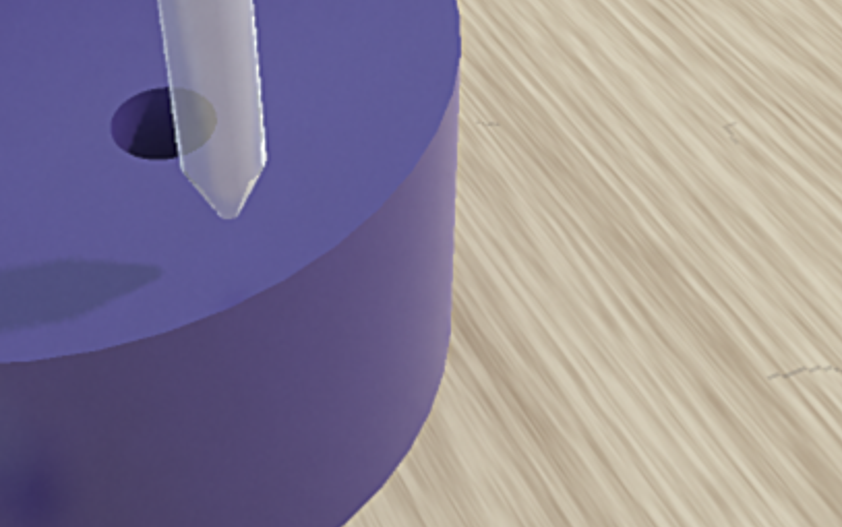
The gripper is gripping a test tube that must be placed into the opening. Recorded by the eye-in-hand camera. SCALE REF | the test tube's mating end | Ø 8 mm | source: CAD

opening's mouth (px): [163, 122]
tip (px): [228, 211]
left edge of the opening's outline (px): [110, 129]
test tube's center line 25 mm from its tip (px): [206, 10]
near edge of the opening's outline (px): [167, 159]
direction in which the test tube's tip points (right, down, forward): [0.10, 0.76, 0.65]
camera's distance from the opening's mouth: 16.0 cm
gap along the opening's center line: 0.68 cm
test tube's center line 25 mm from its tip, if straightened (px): [206, 9]
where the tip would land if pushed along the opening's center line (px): [233, 258]
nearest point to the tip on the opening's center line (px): [156, 76]
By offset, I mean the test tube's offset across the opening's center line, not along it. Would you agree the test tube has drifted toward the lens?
Yes
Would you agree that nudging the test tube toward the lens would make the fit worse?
Yes
